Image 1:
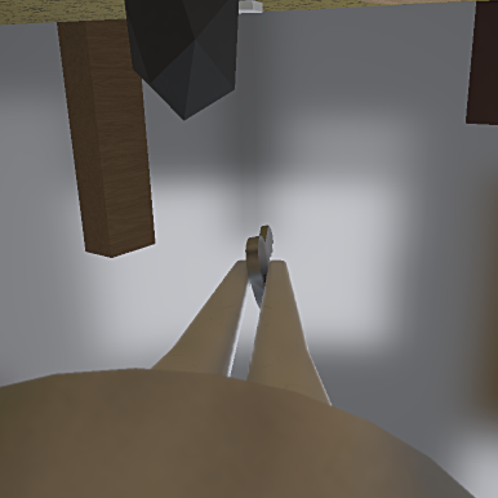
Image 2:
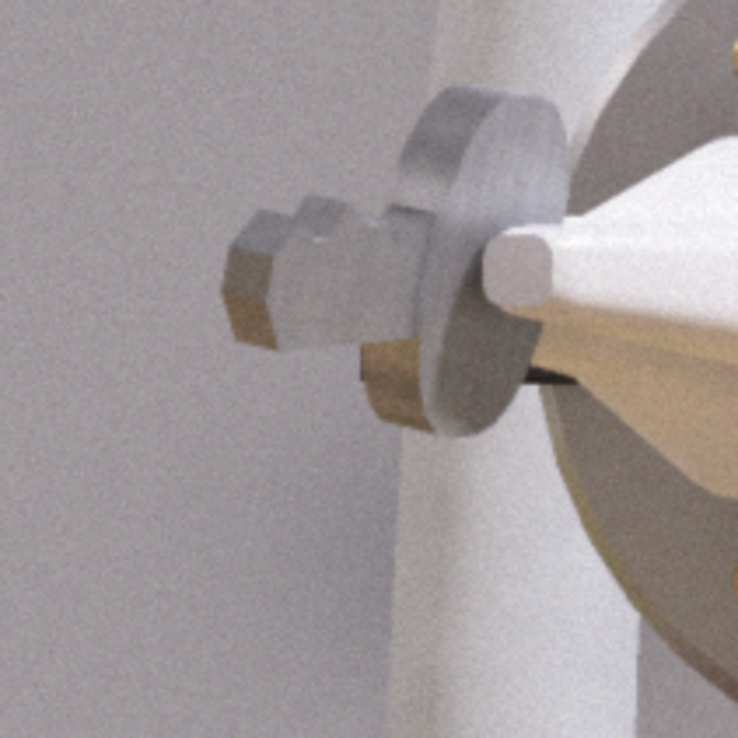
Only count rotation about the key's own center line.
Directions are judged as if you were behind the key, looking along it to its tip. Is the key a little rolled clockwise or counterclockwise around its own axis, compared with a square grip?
Counterclockwise
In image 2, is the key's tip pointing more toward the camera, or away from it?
Toward
